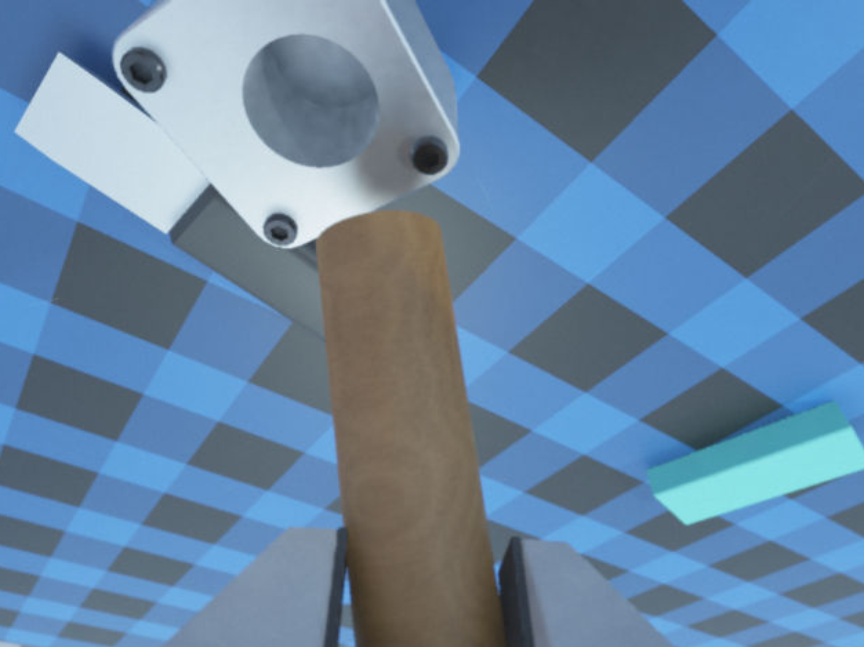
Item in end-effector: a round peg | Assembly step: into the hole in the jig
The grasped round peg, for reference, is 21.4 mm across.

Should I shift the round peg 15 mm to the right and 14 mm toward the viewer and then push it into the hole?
No. That move goes the wrong way. Tilt the round peg's rear end 16 deg to the left and 27 deg toward the viewer, pivoting on its tip. Shift the round peg 15 mm to the left and 14 mm toward the viewer. Then slide it straight in.
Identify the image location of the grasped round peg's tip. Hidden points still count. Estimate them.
(379, 240)
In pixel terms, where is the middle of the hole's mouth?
(311, 106)
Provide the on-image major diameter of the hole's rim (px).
144 px
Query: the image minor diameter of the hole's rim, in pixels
125 px
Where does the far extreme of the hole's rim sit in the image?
(302, 165)
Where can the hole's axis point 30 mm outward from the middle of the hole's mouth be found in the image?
(277, 206)
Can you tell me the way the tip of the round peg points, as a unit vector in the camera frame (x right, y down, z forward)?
[-0.14, -0.95, 0.26]
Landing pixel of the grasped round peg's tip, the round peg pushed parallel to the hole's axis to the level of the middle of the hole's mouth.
(383, 200)
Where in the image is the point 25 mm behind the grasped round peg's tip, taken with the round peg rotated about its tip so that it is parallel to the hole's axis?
(367, 345)
